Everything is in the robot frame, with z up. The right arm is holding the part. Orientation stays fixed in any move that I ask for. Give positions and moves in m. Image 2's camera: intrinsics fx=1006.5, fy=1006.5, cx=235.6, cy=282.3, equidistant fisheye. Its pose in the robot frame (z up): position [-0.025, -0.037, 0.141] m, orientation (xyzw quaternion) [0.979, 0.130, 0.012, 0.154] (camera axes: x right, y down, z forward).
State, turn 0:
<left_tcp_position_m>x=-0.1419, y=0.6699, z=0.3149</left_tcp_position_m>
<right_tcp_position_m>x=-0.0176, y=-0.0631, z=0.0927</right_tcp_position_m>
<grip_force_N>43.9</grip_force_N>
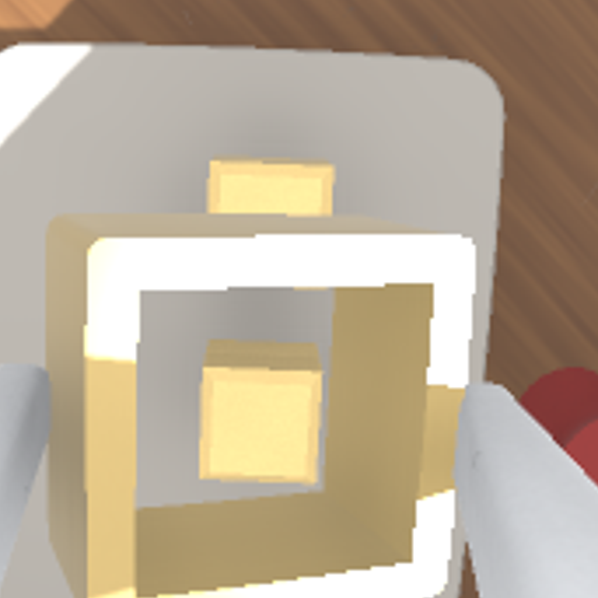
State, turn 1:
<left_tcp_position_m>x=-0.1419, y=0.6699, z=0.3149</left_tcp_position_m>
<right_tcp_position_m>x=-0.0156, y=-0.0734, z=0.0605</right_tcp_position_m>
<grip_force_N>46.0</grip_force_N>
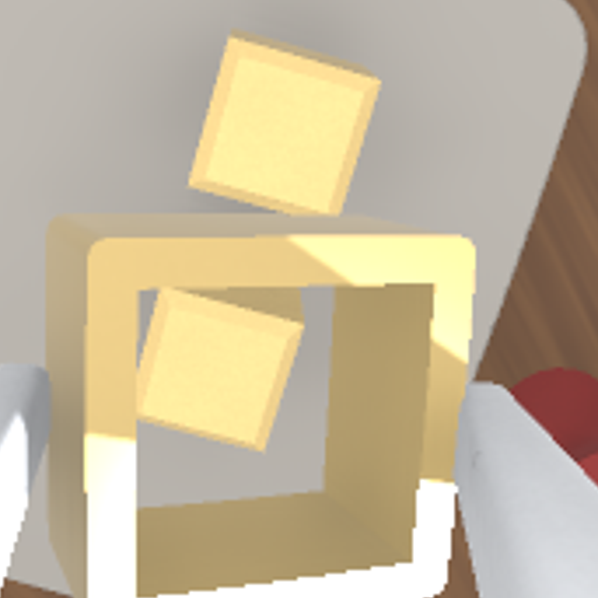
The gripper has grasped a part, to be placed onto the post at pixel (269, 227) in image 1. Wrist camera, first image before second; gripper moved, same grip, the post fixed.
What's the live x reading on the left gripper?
-0.1419 m
